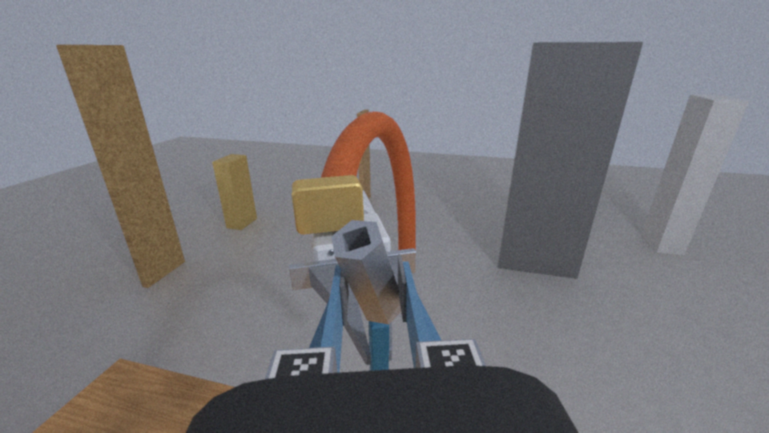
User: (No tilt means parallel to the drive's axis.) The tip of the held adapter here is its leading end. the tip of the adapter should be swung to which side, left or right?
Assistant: left
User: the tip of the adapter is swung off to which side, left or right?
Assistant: right
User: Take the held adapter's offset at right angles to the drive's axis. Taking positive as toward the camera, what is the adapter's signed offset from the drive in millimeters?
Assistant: +8.3 mm
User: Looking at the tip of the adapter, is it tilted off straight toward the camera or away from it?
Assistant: Away
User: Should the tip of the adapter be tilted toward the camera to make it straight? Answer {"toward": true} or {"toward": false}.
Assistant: {"toward": true}
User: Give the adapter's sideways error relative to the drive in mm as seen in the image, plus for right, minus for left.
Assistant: +2.5 mm
